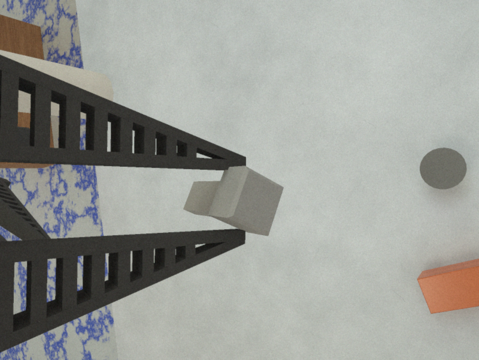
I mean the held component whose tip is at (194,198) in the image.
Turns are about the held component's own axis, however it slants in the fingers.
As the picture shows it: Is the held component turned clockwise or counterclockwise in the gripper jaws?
clockwise
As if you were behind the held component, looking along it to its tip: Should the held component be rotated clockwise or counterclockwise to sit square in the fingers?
counterclockwise
